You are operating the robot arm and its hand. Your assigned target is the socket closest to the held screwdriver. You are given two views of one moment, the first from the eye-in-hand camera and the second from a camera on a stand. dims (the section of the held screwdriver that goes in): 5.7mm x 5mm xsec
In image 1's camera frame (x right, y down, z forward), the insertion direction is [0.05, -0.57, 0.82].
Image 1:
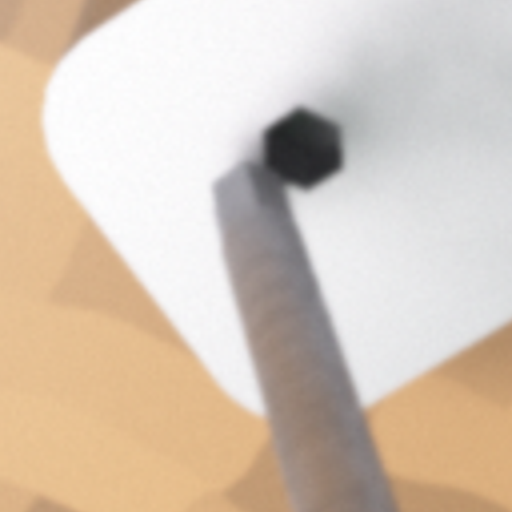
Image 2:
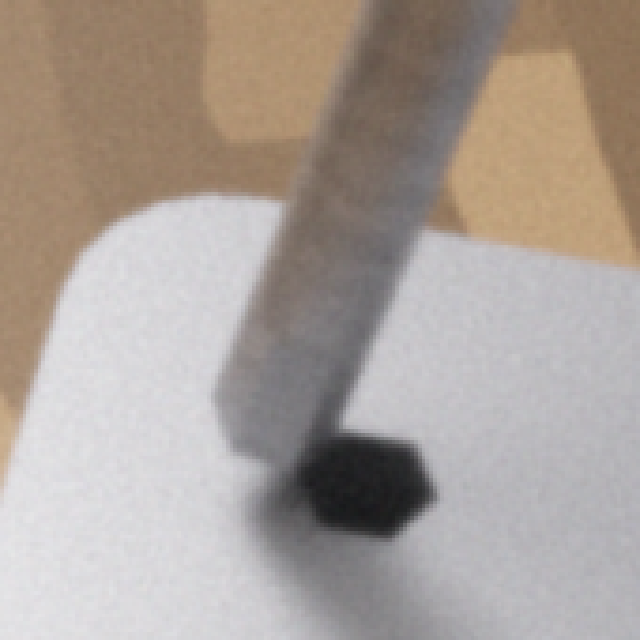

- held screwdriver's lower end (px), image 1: (246, 196)
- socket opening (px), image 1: (303, 149)
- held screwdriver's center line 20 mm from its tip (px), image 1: (280, 305)
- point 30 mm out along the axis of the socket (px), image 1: (268, 332)
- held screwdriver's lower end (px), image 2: (271, 420)
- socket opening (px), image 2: (367, 484)
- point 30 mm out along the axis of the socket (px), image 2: (406, 29)
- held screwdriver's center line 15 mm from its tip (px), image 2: (345, 237)
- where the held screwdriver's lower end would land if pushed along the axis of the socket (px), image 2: (269, 462)
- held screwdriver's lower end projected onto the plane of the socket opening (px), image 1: (250, 180)
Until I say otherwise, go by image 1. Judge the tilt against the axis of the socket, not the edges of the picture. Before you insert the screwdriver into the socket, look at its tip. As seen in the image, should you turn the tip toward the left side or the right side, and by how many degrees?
The right side, 11 degrees
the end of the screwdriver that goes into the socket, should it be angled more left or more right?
right
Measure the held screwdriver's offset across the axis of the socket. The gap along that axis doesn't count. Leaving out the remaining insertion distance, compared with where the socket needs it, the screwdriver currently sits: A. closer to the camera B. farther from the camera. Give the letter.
B
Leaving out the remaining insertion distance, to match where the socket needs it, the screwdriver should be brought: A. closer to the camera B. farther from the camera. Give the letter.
A
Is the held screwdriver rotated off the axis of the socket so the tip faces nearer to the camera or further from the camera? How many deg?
5° further
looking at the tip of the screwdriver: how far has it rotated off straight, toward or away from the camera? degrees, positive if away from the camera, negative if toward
+5°
